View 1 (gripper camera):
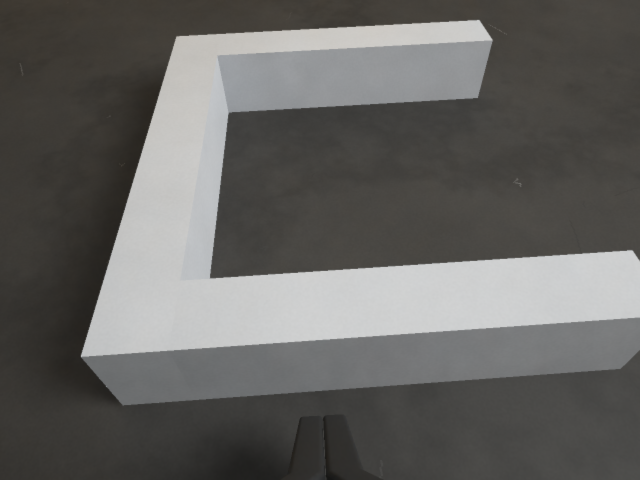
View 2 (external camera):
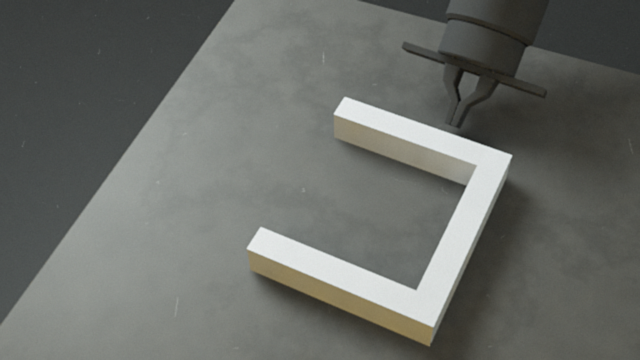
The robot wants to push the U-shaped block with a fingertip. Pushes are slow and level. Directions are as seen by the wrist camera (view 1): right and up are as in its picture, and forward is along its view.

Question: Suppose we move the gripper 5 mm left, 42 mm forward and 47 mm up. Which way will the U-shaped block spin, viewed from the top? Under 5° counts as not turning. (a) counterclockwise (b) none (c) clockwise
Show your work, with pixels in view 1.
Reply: The push goes from (324, 457) to (306, 249).
In view 1, it goes mostly up.
The center of mass is at (297, 166).
The push's line passes through the center of mass.
Pushing up, through the center of mass, slides it with almost no turn.
Answer: b
